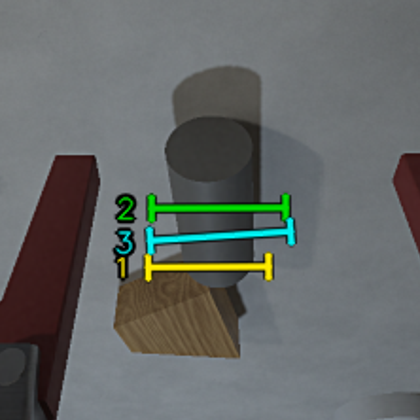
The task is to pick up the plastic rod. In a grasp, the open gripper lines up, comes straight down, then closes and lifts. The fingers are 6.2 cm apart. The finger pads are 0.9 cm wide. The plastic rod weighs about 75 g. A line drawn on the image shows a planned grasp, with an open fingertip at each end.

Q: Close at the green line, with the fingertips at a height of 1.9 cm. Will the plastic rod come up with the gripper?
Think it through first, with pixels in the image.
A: Open fingertips: (151, 208) and (285, 207)
Way in: clear.
The fingers overlap it by 1.7 cm from their tips.
Width at the pads: 3.6 cm
Once gripped, the pads press on it about 5° from head-on.
Weight: about 75 g
Center of mass: (213, 205), 0.1 cm horizontally from the middle of where it's gripped
The pads can hold that.
Answer: Yes
